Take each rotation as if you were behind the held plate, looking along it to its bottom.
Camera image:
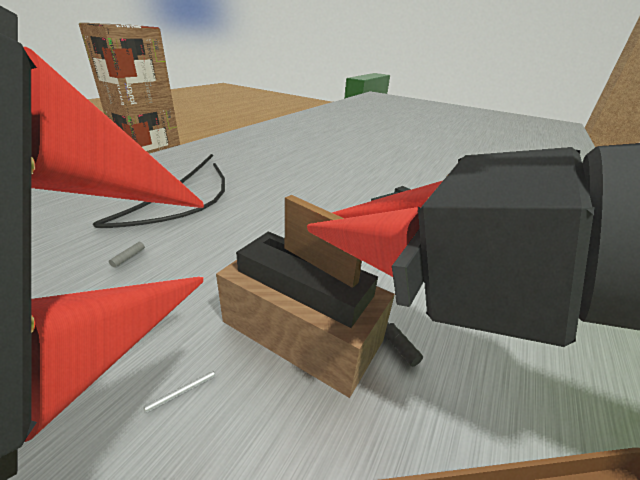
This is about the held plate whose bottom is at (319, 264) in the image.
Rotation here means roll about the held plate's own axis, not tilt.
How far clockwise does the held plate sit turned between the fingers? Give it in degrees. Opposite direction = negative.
+9
